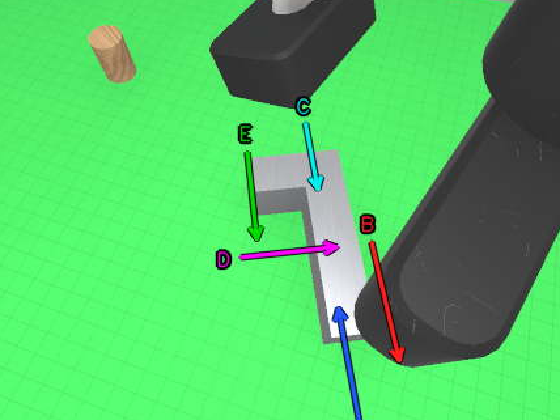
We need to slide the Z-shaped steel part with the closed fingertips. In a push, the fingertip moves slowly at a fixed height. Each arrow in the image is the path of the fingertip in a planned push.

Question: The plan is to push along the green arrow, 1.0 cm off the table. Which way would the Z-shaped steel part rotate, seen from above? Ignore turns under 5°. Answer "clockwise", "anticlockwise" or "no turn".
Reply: anticlockwise
